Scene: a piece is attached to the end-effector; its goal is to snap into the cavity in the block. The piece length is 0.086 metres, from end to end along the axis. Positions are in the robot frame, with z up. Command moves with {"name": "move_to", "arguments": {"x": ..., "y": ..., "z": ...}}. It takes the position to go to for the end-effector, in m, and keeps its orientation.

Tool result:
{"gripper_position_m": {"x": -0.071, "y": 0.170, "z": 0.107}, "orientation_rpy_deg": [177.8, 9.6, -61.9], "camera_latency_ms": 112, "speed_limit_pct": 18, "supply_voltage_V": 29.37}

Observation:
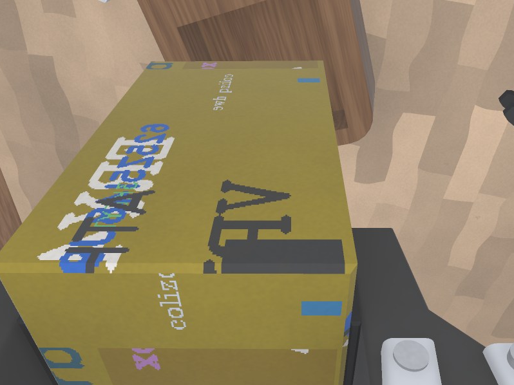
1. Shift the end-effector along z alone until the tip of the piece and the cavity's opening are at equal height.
{"name": "move_to", "arguments": {"x": -0.071, "y": 0.170, "z": 0.072}}
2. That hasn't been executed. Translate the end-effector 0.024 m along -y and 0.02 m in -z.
{"name": "move_to", "arguments": {"x": -0.071, "y": 0.146, "z": 0.087}}
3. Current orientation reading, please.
[177.8, 9.6, -61.9]
